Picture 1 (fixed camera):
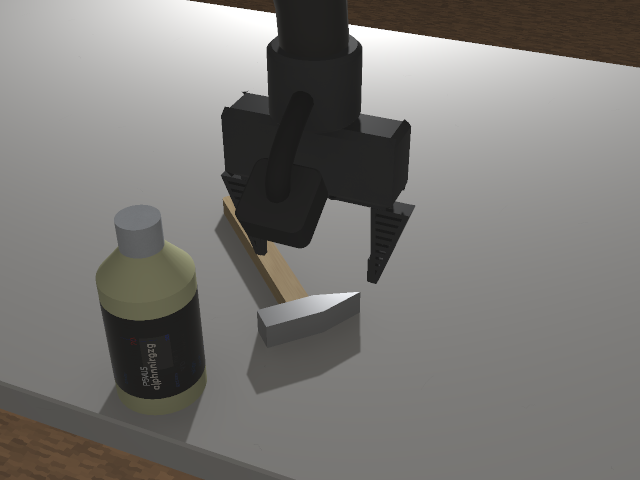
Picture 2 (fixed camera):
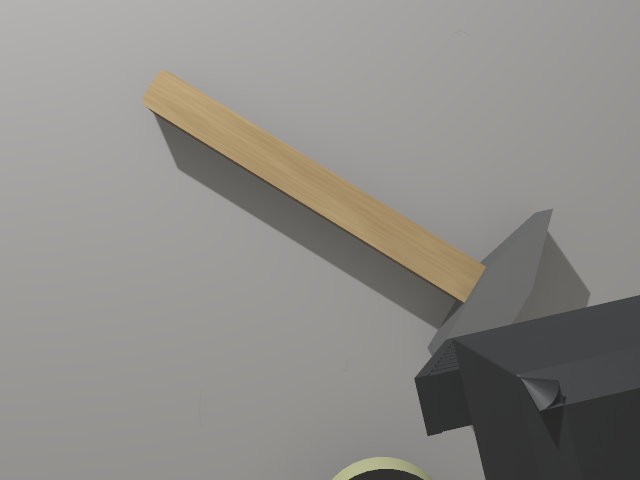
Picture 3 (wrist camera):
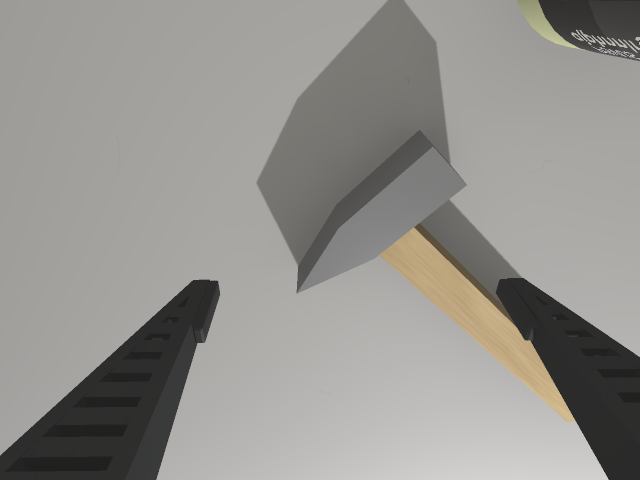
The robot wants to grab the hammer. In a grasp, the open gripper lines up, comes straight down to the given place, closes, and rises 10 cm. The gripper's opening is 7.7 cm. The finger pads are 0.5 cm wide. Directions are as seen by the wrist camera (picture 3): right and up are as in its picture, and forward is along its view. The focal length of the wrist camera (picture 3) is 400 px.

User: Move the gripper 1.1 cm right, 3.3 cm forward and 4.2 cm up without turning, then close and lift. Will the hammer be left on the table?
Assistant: Yes

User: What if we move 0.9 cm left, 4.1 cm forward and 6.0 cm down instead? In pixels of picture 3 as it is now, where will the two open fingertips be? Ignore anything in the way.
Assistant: [222, 431] and [425, 429]

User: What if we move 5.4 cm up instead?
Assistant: [219, 92] and [496, 92]
